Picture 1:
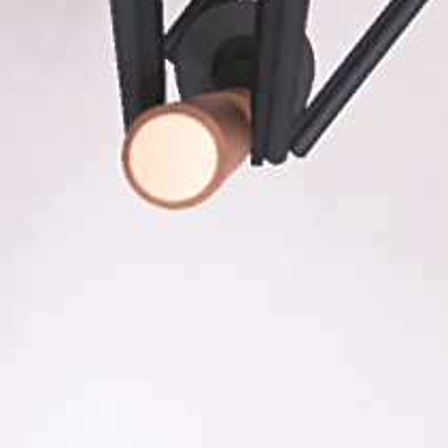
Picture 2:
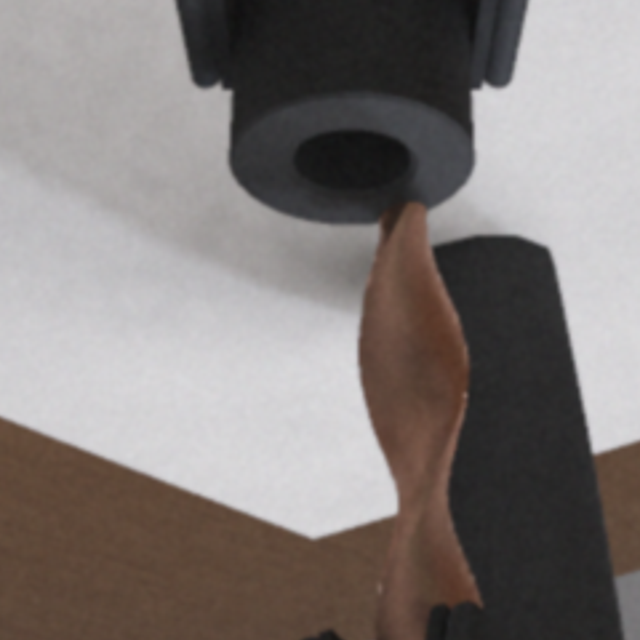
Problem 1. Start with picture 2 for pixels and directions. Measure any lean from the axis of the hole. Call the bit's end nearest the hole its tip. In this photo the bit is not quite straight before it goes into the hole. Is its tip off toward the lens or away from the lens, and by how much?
Toward the lens, 12°
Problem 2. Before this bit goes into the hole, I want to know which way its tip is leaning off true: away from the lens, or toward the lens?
Toward the lens
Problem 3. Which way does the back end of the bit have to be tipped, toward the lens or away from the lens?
Toward the lens
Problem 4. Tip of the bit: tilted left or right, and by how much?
Left by 3°
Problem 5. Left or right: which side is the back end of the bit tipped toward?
Right
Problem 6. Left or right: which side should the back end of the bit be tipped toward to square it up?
Left
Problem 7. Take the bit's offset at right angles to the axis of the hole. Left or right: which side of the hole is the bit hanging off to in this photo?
right
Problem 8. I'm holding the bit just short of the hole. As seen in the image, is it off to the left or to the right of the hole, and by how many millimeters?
To the right, 4.7 mm
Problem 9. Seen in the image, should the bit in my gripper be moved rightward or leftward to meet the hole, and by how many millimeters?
Leftward, 4.7 mm
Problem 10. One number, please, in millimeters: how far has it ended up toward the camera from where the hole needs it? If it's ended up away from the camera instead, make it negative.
-7.8 mm
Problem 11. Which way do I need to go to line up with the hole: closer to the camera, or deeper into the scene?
Closer to the camera.
